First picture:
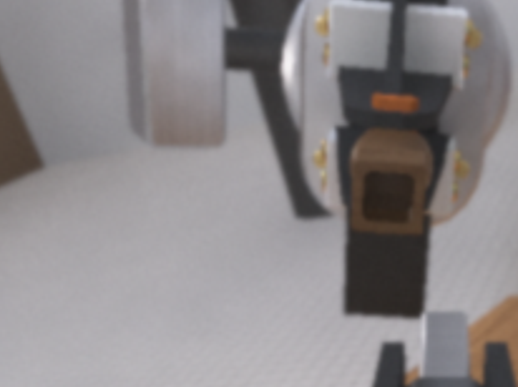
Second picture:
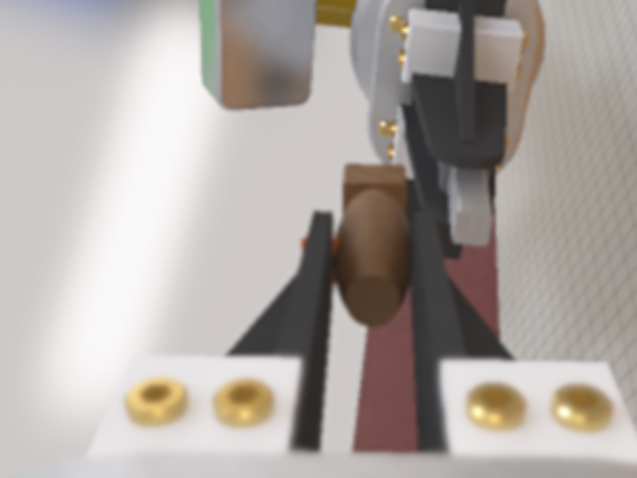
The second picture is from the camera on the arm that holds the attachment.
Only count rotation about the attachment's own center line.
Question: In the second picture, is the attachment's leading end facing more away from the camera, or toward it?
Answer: away
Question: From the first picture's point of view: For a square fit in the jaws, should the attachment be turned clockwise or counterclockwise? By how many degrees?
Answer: 0°
